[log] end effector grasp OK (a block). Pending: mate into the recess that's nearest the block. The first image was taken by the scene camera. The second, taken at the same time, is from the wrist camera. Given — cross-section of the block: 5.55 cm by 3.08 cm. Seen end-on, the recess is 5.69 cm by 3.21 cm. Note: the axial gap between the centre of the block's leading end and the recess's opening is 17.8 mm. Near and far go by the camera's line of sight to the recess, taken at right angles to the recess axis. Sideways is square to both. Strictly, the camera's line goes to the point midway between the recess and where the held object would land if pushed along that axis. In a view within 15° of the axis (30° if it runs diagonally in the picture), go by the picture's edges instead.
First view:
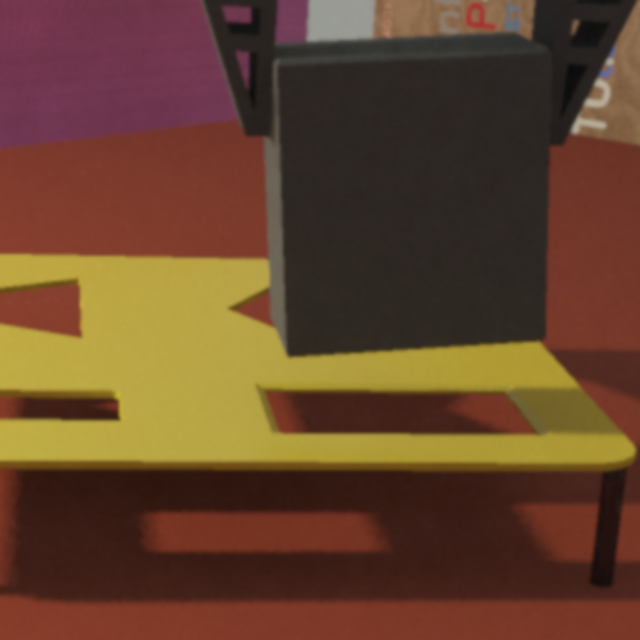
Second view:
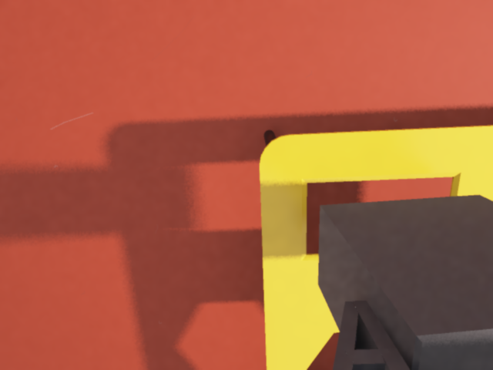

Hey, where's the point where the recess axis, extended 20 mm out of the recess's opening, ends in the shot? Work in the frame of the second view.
[397, 242]

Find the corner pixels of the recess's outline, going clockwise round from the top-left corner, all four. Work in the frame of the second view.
[307, 183], [455, 177], [443, 250], [306, 256]

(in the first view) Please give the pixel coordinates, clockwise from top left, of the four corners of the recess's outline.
[263, 384], [505, 387], [540, 432], [280, 430]

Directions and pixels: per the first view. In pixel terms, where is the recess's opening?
[398, 408]

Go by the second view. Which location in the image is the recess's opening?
[377, 218]

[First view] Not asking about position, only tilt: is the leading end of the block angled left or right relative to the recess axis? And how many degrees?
right, 5°

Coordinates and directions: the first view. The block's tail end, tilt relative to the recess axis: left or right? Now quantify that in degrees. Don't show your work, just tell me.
left, 5°

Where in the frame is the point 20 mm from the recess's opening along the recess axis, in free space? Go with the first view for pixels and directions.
[404, 321]

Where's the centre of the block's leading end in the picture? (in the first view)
[404, 330]

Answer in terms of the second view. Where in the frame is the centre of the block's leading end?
[395, 239]

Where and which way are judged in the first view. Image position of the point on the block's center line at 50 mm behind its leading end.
[402, 100]

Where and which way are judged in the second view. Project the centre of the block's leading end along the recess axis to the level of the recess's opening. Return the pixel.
[377, 218]

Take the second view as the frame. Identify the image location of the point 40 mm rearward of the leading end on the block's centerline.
[473, 315]

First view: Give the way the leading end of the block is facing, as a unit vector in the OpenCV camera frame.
[0.03, 0.93, 0.36]

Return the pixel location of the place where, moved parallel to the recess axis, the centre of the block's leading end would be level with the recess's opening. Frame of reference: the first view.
[398, 408]

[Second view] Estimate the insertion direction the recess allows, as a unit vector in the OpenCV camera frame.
[0.00, -0.33, 0.94]
